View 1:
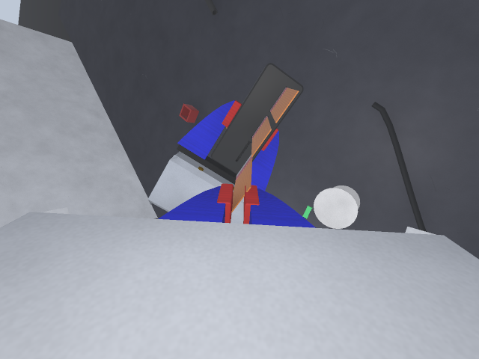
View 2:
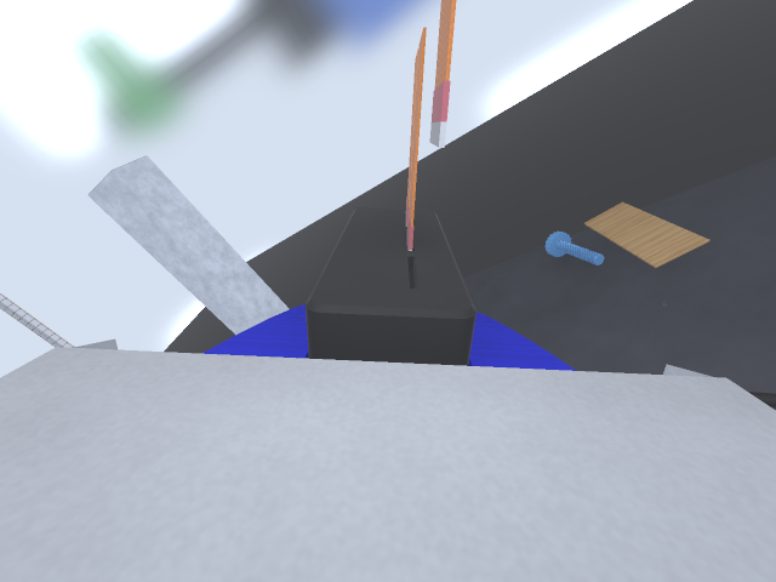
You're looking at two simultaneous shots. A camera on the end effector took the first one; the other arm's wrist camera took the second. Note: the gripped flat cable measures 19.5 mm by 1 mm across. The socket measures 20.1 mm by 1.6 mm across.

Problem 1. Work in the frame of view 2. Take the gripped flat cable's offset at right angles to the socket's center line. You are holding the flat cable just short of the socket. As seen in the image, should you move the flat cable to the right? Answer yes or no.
No

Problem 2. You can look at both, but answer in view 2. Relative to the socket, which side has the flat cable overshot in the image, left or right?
Right

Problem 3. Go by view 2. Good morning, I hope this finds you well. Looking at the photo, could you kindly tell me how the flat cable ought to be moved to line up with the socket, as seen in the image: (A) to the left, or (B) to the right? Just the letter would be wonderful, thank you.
A
